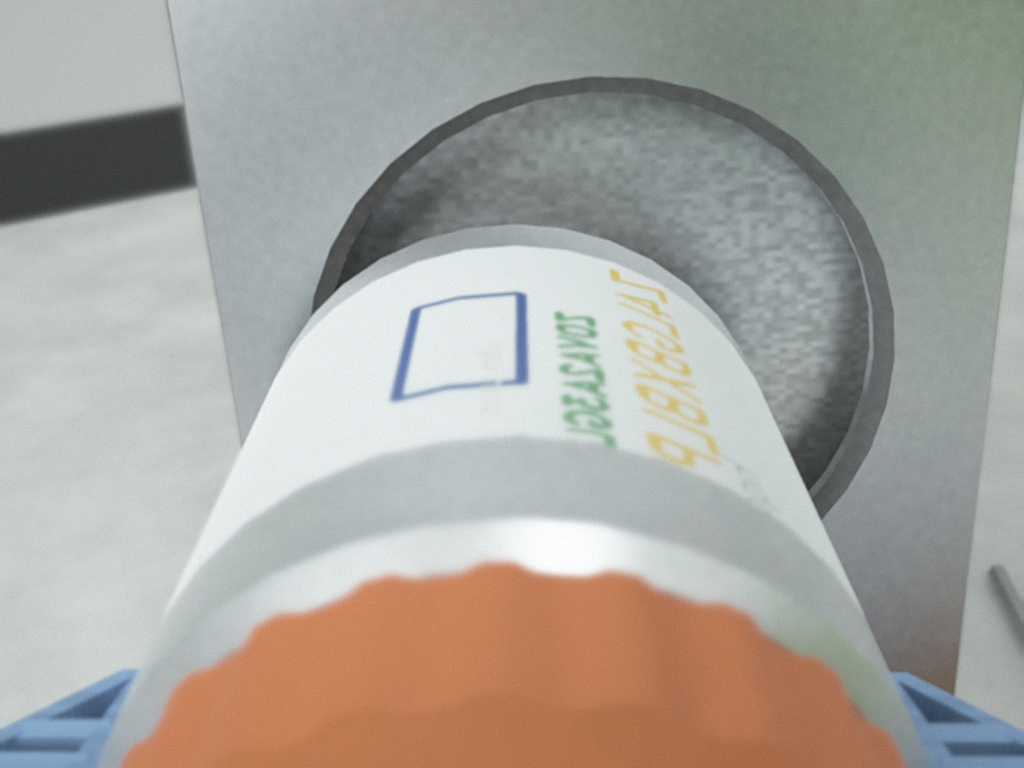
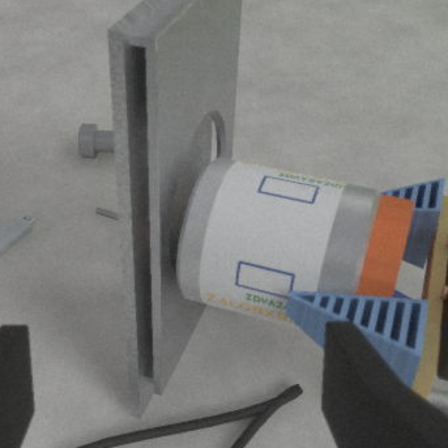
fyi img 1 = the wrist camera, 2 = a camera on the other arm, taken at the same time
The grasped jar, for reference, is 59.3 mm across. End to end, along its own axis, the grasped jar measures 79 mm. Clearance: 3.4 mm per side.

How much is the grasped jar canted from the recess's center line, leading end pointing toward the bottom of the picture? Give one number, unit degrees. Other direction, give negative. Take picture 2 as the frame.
0
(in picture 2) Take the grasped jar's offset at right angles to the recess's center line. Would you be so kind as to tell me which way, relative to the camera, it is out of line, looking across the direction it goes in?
Toward the camera
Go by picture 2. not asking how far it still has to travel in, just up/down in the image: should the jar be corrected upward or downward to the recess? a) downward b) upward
b
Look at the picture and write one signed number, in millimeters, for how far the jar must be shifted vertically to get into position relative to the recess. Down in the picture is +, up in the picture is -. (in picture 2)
-13.4 mm
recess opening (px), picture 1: (599, 374)
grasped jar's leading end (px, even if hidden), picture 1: (515, 459)
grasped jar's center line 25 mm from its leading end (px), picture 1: (514, 574)
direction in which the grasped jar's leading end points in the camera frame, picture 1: [0.00, -0.40, 0.91]
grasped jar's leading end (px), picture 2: (200, 227)
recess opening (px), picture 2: (199, 194)
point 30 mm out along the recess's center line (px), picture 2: (269, 209)
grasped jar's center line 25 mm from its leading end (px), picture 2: (259, 241)
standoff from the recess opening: 4.3 mm
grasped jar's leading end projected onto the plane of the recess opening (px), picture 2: (190, 225)
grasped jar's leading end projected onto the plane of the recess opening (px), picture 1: (515, 443)
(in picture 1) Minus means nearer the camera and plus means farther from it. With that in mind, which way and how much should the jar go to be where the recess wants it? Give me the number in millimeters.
-8.4 mm
